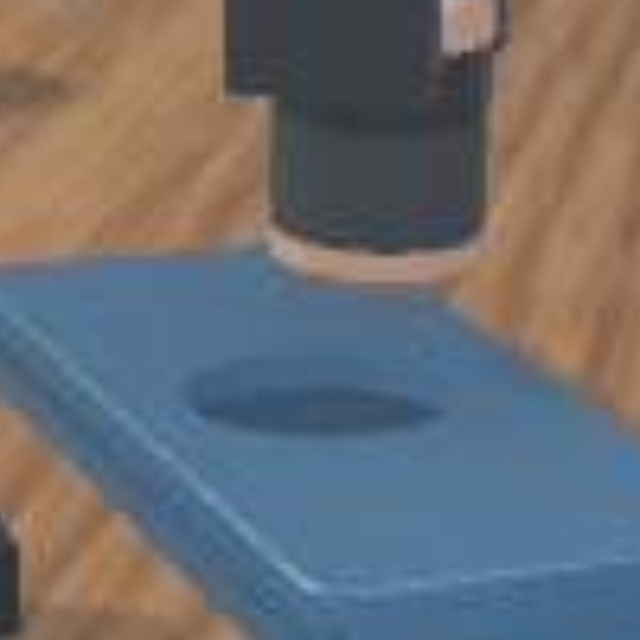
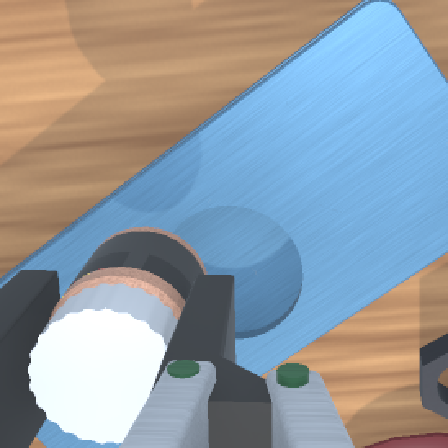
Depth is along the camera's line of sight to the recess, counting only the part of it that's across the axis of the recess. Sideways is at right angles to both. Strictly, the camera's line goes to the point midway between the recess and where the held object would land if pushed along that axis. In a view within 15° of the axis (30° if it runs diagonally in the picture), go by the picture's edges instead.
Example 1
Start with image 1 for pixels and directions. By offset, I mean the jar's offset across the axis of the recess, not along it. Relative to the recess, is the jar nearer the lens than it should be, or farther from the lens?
Farther
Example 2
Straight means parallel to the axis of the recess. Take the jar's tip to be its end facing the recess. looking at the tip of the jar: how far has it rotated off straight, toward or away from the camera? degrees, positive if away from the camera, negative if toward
+3°
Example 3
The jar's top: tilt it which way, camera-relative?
Away from the camera.
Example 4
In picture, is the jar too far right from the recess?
Yes
